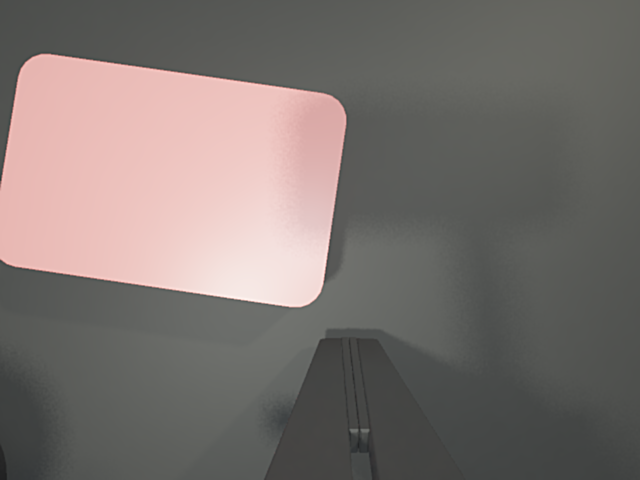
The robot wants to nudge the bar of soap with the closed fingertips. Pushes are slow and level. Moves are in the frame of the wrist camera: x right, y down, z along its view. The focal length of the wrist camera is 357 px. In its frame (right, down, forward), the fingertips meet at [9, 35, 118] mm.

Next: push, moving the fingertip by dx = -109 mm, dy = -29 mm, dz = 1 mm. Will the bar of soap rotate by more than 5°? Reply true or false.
false
